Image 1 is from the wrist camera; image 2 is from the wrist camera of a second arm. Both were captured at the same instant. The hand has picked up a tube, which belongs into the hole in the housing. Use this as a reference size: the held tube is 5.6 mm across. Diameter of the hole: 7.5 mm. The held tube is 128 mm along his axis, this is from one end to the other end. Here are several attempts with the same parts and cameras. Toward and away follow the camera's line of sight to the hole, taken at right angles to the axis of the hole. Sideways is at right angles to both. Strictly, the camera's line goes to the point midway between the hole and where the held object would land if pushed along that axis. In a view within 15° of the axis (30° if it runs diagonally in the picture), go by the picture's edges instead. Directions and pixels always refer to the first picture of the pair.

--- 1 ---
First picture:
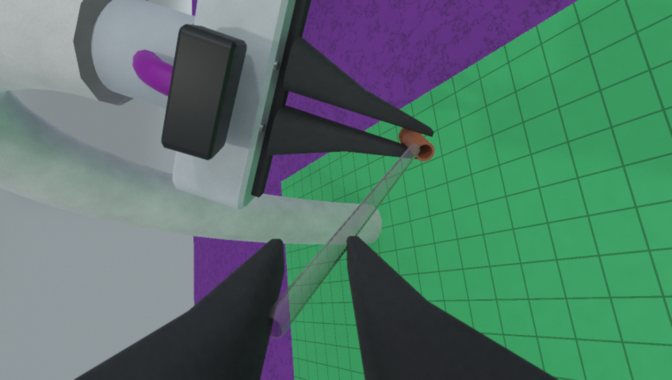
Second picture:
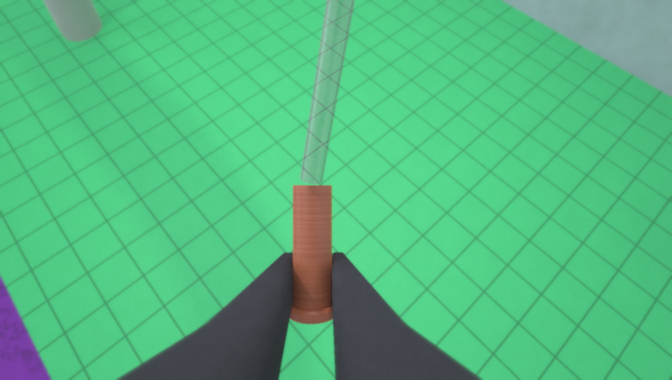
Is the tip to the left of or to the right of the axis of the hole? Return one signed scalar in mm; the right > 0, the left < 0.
-5.7
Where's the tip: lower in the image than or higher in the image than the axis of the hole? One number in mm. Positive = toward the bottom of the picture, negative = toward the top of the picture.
-1.8
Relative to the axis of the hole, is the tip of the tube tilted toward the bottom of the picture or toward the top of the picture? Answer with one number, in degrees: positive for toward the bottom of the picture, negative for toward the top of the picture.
-2
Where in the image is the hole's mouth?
[424, 151]

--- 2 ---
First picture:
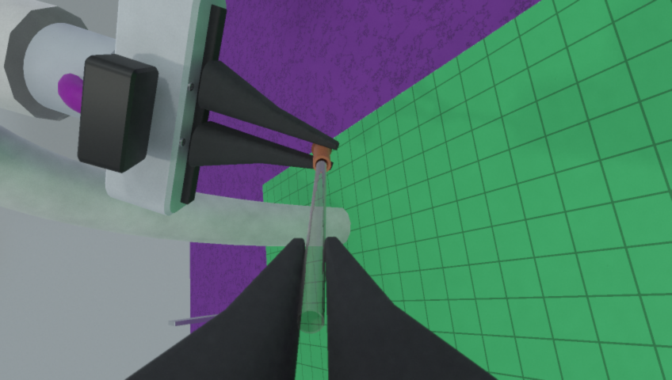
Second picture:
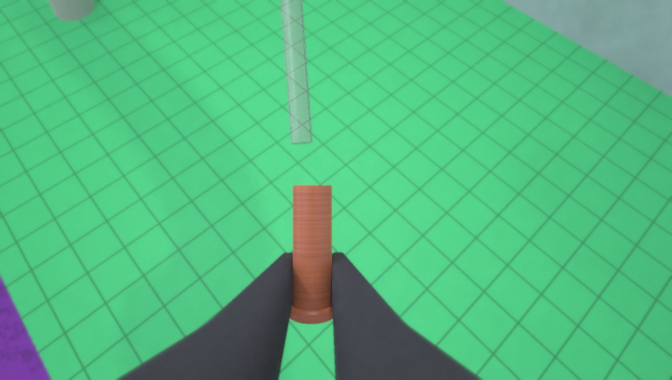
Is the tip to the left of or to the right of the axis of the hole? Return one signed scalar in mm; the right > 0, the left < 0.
-0.3
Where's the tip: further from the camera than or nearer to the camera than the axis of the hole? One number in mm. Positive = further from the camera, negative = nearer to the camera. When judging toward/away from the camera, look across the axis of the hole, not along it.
-2.9
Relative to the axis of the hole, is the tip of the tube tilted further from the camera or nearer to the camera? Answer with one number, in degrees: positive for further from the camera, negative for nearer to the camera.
5
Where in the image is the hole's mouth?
[321, 164]

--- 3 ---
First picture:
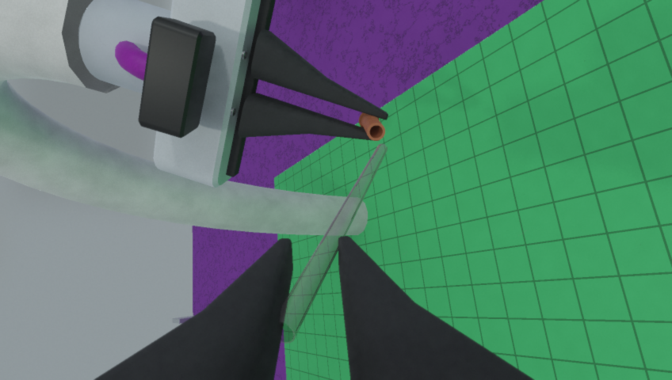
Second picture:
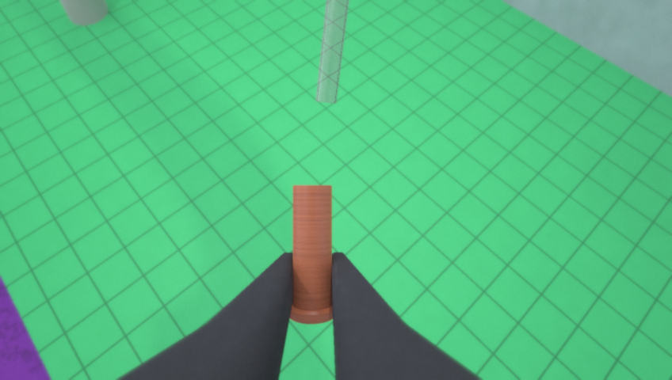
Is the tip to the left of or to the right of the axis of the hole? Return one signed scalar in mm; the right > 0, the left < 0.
-2.0
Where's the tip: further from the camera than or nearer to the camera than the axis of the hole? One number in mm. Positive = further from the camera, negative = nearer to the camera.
3.2
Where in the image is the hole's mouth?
[376, 131]
